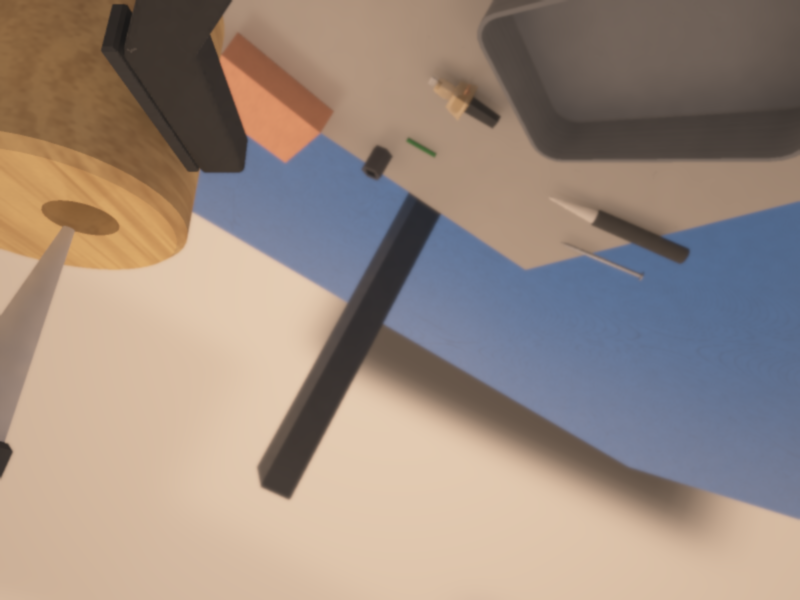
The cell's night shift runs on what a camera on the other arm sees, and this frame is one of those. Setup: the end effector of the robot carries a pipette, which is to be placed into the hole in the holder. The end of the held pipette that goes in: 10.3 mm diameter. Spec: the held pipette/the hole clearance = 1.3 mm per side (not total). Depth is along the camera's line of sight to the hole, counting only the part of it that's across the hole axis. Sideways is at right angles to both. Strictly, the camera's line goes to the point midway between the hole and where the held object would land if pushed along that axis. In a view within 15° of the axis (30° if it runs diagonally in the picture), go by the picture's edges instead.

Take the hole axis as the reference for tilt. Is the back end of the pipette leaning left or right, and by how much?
Left, 8°
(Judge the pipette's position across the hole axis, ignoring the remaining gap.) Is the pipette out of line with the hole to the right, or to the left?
left
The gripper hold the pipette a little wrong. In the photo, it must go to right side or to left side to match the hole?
Right side
